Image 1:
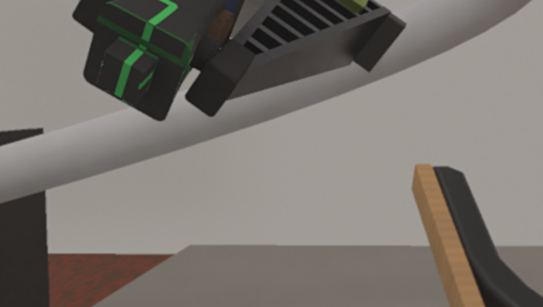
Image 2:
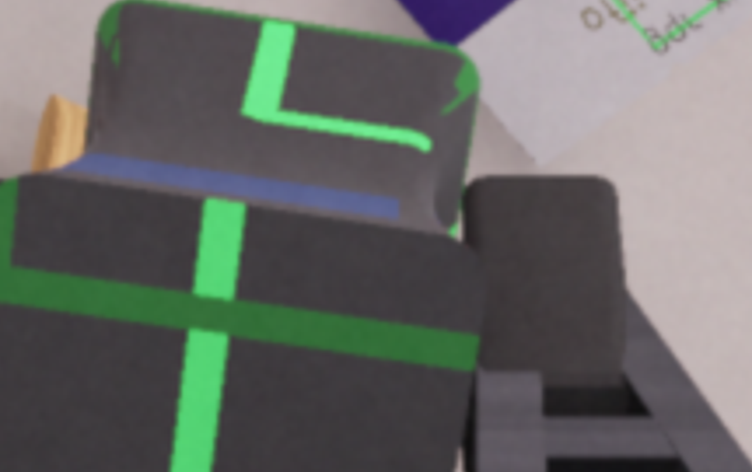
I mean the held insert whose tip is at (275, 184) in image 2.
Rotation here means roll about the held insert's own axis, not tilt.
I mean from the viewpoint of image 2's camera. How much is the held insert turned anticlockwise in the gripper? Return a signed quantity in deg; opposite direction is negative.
-9
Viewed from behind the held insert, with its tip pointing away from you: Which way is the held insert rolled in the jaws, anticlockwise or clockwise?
clockwise
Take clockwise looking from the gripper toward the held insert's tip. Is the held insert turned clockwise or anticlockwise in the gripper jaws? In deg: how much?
clockwise, 9°
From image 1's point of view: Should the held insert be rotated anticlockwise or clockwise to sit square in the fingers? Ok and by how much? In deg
clockwise, 9°
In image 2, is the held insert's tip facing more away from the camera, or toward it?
away
